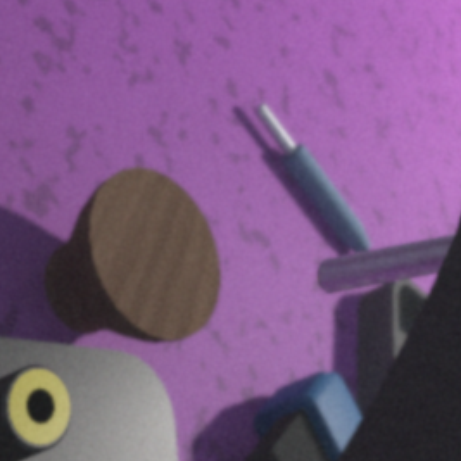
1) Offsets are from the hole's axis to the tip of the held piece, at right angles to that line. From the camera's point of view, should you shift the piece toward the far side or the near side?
The near side
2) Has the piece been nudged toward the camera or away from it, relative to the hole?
Away from it
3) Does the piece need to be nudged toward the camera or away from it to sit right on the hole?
Toward it
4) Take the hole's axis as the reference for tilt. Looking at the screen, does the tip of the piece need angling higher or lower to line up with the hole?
Lower
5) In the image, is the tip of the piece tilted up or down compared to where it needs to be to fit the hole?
up
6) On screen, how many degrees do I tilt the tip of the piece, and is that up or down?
12°, down
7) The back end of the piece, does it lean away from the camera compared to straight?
Yes
